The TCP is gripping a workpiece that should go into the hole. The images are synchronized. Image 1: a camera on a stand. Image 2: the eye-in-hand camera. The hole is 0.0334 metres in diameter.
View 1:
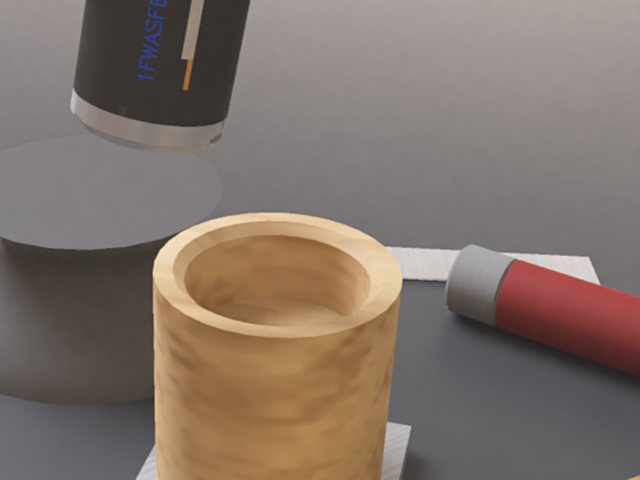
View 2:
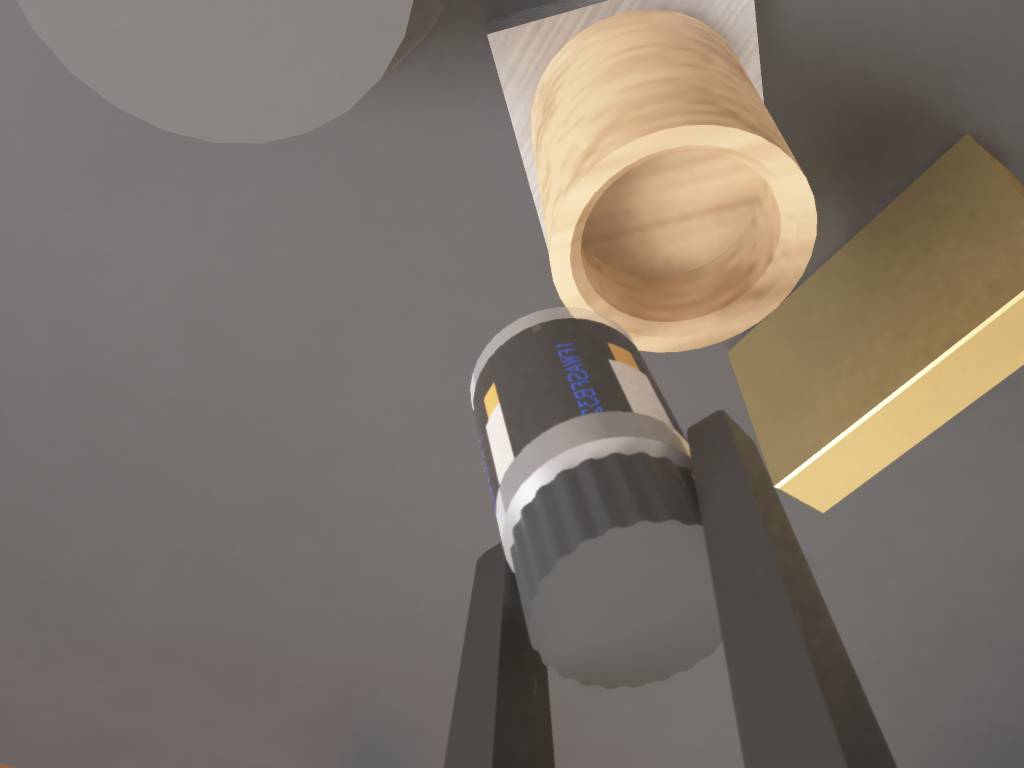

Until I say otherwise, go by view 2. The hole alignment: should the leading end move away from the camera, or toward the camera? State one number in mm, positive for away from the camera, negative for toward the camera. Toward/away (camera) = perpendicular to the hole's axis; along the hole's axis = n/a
-0.9

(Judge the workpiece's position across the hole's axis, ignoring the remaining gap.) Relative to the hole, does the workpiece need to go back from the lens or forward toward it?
Forward toward the lens, 0.9 mm.

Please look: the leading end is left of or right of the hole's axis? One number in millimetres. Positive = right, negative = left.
-24.0

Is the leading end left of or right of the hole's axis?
left
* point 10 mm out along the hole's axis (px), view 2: (694,283)
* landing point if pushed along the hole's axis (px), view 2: (542,287)
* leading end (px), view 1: (146,129)
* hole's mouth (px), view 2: (682,248)
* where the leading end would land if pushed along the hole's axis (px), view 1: (148,251)
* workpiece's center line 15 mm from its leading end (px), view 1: (161,44)

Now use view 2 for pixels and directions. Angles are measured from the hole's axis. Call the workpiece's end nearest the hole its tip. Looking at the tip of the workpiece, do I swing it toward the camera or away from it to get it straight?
Toward
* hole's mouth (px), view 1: (278,269)
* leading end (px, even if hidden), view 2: (554,378)
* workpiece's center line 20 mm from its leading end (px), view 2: (583,455)
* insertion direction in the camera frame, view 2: [-0.05, -0.65, 0.75]
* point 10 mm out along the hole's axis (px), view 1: (280,219)

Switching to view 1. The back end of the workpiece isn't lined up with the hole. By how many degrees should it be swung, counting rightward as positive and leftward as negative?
-9.8°

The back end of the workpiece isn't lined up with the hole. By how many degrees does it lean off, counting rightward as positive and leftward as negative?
+9.8°
